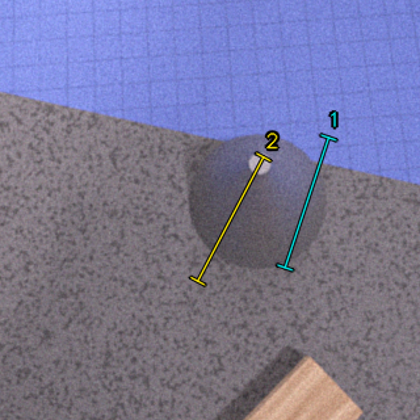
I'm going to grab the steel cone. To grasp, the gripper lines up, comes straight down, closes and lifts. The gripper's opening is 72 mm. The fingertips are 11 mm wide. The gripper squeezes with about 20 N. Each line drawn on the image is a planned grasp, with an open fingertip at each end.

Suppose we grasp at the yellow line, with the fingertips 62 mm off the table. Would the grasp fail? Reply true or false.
true
